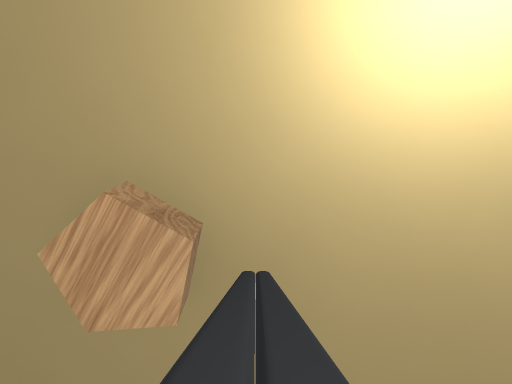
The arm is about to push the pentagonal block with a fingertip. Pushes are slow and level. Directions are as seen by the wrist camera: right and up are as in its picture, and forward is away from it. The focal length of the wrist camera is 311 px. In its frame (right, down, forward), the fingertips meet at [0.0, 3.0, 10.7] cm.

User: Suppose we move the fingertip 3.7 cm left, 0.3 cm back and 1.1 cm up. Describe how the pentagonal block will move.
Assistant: It slides, and turns counterclockwise by about 15° (seen from above).

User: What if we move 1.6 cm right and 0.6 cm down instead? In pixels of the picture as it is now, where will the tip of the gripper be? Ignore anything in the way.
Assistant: [301, 296]
